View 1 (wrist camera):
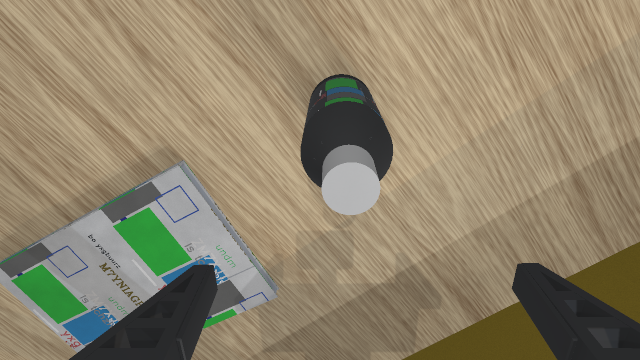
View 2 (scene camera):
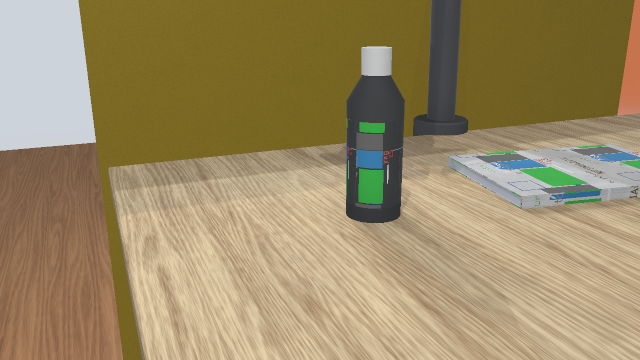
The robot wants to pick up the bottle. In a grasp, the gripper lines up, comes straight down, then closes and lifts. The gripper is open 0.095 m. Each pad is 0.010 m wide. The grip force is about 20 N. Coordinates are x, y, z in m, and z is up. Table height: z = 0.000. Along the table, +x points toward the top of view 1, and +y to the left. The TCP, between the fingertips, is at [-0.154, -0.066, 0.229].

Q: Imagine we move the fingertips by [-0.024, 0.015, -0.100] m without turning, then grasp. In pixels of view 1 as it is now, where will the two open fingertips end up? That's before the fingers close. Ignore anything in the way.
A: [240, 199] and [403, 197]

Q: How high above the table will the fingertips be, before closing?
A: 0.129 m

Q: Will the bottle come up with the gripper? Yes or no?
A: No
